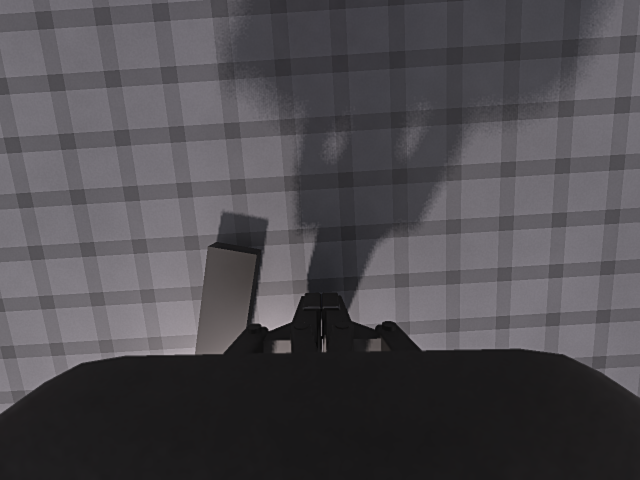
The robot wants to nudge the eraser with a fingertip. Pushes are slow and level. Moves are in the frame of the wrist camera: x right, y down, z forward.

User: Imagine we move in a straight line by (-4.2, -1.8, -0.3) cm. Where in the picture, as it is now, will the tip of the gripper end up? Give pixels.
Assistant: (224, 278)

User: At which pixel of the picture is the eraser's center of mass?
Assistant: (228, 303)

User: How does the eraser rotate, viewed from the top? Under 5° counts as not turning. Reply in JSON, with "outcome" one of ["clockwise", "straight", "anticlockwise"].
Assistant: {"outcome": "anticlockwise"}

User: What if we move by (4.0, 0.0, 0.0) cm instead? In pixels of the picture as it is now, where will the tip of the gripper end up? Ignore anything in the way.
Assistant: (412, 318)

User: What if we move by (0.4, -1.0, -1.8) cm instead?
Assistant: (332, 302)

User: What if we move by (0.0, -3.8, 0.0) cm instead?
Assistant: (321, 231)
